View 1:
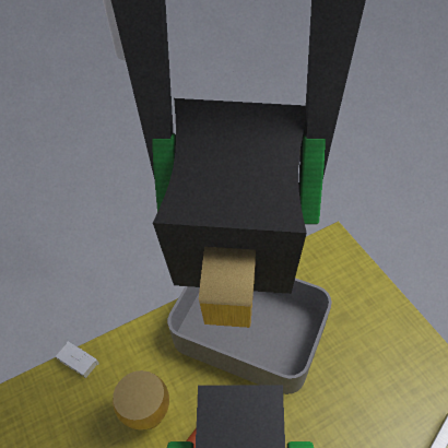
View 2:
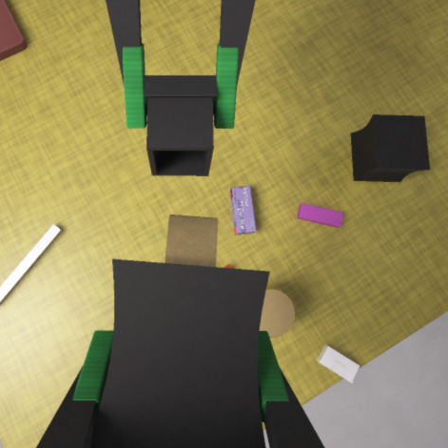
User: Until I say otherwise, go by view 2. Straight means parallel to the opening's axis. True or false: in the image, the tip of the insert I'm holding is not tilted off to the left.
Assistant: True
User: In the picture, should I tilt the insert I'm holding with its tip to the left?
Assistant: Yes
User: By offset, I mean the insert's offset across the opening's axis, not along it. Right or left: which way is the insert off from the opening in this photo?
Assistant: It's off to the right.
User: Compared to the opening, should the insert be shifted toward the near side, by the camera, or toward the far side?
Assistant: Toward the far side, 4.3 mm.
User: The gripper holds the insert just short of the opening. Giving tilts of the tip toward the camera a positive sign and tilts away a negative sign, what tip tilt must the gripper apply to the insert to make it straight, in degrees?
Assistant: +4°
